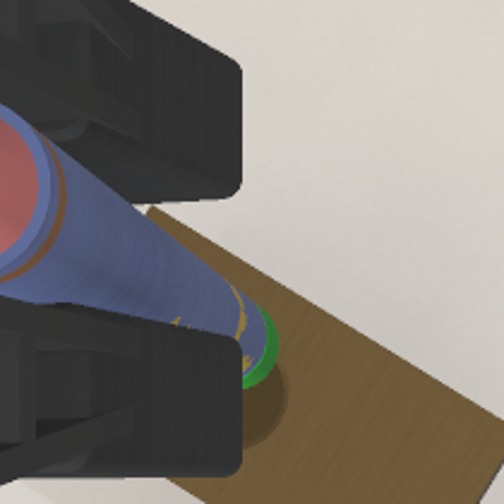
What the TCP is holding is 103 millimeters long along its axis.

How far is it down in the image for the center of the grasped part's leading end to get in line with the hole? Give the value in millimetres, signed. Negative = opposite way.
4.1
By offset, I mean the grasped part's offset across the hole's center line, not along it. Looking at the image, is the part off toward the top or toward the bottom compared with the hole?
It's off toward the top of the image.
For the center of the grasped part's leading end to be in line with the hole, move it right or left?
Left
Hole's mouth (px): (229, 390)
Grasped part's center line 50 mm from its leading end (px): (131, 285)
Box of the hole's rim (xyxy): [175, 336, 283, 445]
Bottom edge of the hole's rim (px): (229, 445)
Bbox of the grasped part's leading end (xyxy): [199, 309, 270, 380]
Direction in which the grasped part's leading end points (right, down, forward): [0.07, 0.00, 1.00]
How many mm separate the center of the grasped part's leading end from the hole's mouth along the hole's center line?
Unclear from nearly end-on: probably 0 to 13 mm. A look from the side would settle it.
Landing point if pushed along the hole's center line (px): (249, 353)
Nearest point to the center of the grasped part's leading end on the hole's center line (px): (213, 384)
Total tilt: 0°
